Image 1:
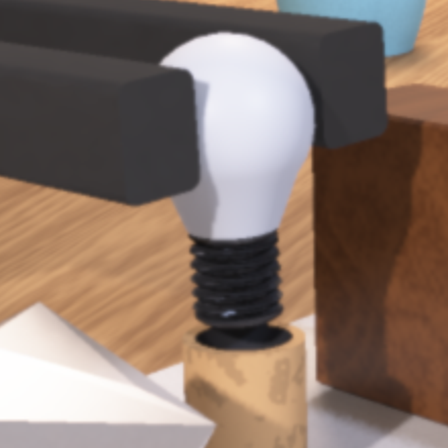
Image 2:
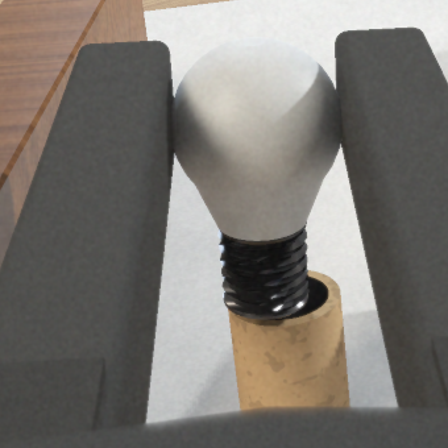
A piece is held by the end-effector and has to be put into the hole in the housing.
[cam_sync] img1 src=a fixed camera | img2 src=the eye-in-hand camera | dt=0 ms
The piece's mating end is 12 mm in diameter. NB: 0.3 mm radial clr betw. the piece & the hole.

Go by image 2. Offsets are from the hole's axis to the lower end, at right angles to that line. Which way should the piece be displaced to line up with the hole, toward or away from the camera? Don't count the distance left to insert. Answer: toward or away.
away
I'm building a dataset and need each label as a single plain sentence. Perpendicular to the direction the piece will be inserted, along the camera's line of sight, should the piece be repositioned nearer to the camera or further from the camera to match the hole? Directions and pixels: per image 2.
It should be repositioned further from the camera.
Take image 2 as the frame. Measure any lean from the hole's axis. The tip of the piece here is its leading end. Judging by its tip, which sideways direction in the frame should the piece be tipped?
Right
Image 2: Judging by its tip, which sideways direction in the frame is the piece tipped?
Left
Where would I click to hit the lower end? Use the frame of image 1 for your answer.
(238, 315)
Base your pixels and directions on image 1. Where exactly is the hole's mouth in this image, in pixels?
(243, 336)
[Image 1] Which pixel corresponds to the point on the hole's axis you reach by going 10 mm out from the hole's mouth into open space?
(241, 261)
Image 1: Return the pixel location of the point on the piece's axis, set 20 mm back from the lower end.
(229, 165)
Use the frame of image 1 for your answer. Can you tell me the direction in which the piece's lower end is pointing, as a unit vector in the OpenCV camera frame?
[0.07, 0.96, 0.26]
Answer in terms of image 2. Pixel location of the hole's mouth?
(283, 296)
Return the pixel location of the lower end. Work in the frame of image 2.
(266, 299)
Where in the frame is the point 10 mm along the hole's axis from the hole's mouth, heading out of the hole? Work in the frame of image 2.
(277, 232)
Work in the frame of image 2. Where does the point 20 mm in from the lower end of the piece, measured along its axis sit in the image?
(259, 164)
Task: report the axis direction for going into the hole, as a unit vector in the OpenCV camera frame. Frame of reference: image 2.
[0.08, 0.93, 0.37]
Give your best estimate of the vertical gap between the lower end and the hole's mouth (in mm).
1.7
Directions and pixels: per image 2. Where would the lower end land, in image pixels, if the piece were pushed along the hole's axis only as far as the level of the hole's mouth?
(267, 310)
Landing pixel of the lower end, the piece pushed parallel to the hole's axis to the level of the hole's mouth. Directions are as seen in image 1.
(239, 327)
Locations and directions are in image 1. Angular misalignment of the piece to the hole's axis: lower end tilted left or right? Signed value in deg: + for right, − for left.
+2
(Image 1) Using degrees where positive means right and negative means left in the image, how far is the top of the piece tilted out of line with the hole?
-2°
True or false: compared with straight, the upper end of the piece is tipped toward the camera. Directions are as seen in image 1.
True
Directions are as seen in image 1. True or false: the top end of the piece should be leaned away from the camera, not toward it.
True
